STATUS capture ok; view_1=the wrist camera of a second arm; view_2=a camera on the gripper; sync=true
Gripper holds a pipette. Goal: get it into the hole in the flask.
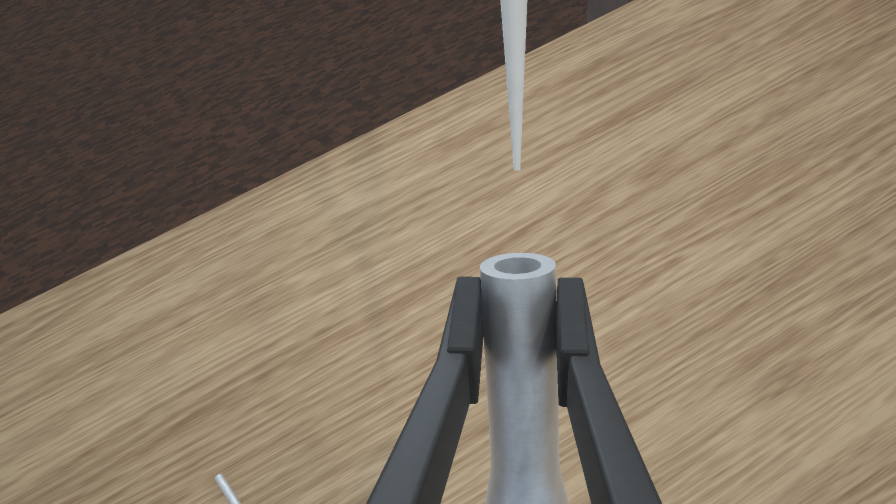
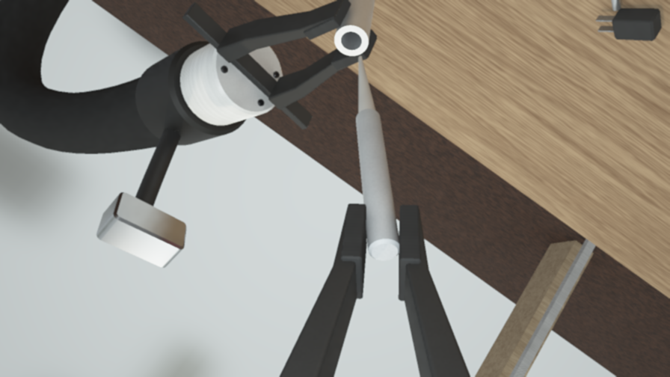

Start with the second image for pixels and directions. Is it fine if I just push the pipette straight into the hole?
No. Swing the pipette's tail end 8 degrees left and 7 degrees away from the camera, pivoting on its tip. Shift the pipette 6.0 mm left and 5.6 mm away from the camera. Then push it straight in.
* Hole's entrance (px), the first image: x=517, y=265
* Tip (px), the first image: x=517, y=170
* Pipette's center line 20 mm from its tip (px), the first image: x=515, y=86
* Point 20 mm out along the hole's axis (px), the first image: x=514, y=184
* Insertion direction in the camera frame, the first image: [0.07, 0.94, 0.32]
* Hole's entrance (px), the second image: x=351, y=41
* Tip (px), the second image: x=360, y=57
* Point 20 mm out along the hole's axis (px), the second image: x=347, y=62
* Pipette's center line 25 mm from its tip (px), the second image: x=363, y=83
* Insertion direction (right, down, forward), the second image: [0.13, -0.75, 0.65]
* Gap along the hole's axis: 21.5 mm
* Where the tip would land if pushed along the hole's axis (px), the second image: x=364, y=33
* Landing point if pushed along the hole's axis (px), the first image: x=520, y=253
